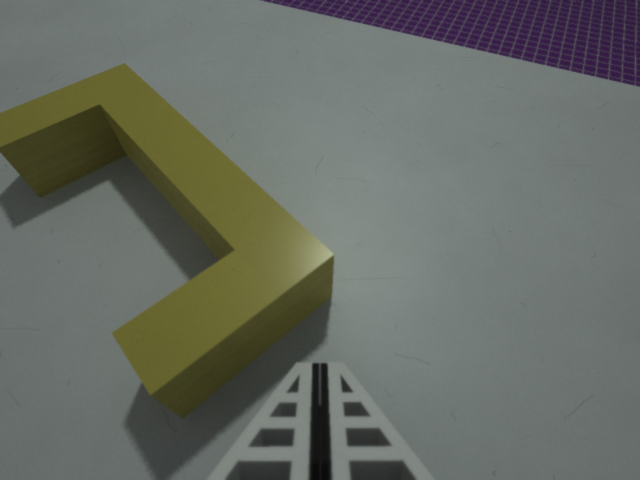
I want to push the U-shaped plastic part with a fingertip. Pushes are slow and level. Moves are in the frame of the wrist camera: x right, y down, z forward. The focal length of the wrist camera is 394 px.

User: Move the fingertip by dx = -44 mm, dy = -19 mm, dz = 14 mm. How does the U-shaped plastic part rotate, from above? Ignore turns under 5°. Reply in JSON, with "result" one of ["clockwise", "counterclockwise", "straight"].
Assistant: {"result": "clockwise"}

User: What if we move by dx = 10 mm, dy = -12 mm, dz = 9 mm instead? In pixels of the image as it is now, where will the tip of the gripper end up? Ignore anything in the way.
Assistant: [351, 325]
